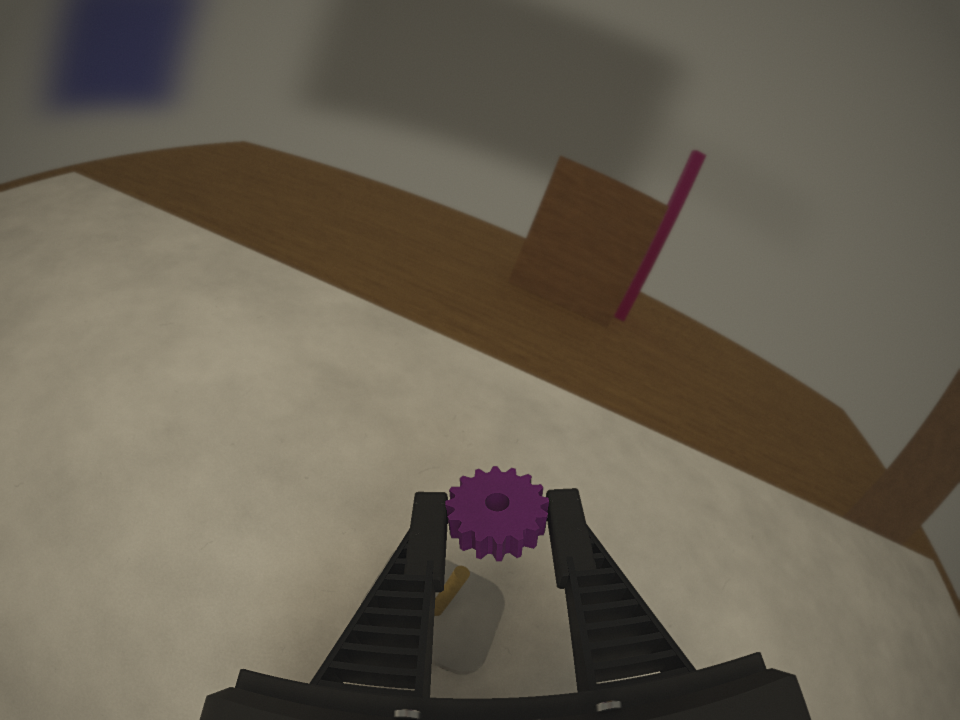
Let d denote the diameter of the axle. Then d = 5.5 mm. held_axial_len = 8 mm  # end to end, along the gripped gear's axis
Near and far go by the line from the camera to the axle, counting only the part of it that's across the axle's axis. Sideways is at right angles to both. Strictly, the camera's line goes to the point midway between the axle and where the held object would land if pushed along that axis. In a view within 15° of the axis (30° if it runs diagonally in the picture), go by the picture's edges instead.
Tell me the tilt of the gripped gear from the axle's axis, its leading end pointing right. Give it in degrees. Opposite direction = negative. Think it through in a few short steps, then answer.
Leading end at [496, 520]
10 mm back along its center line: [497, 497]
If it were straight, that would be at [510, 499]
The difference has a component of 12.2 px left
At about 3.78 px/mm, that's 12.2 / 3.78 = 3.2 mm
Its back end leans asin(3.2 / 10) = 19° that way, so its leading end points right
Final answer: 19
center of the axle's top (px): [462, 572]
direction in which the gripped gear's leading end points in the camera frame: [0.02, 0.86, 0.50]
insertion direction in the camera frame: [-0.33, 0.80, 0.50]
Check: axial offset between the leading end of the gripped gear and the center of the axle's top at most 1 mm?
no
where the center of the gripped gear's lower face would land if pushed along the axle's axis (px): [462, 572]
